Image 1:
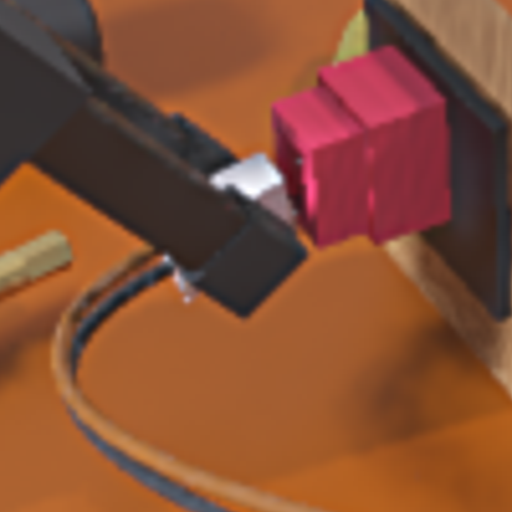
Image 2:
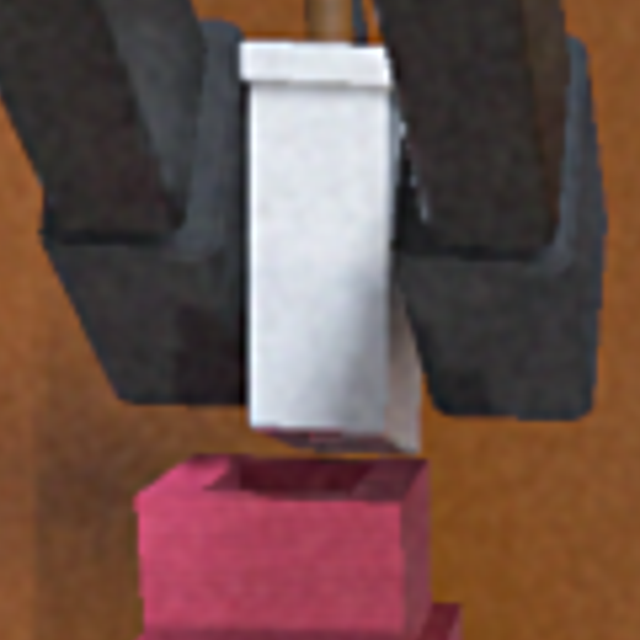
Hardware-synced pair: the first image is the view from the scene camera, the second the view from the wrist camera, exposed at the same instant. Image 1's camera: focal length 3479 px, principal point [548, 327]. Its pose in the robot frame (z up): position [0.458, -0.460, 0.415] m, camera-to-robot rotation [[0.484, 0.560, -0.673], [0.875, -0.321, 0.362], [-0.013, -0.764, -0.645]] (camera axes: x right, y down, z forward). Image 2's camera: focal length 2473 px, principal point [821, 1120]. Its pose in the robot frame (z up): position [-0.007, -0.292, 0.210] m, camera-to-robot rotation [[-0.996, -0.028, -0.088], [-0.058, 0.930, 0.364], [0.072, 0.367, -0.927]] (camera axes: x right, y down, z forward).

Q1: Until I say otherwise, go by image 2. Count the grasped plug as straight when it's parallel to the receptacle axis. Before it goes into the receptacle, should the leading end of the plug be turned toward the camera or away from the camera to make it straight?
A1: away
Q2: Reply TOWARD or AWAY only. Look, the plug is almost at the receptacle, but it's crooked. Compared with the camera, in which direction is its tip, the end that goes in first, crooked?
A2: TOWARD
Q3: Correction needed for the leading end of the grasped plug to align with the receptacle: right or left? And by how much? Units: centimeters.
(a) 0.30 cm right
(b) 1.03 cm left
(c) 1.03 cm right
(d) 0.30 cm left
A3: d
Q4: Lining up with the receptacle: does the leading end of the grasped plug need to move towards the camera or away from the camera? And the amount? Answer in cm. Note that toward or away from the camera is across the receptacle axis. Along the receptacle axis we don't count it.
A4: Towards, 0.45 cm
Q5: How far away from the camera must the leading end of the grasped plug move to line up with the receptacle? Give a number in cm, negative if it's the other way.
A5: -0.45
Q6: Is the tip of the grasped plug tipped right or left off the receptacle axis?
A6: Left
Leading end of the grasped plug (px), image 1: [281, 194]
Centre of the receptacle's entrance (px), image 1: [294, 177]
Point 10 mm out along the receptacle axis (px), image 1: [243, 195]
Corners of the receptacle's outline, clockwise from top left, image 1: [280, 128], [303, 155], [308, 225], [285, 198]
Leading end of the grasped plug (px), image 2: [338, 443]
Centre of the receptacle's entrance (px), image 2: [292, 476]
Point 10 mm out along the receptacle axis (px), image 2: [285, 313]
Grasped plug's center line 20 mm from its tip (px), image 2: [340, 124]
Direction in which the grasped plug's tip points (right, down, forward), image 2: [-0.04, 0.98, 0.17]
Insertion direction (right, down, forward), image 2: [-0.04, 0.93, 0.37]
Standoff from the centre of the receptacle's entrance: 0.16 cm
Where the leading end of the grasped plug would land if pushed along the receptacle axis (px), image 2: [339, 468]
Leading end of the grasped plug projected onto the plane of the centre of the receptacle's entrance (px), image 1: [289, 191]
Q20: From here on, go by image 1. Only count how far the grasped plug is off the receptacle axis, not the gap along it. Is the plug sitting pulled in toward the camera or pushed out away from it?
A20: Pushed out away from the camera, 5.0 mm.
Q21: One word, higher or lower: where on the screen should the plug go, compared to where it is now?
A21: higher
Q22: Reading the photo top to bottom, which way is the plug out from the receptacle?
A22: Toward the bottom
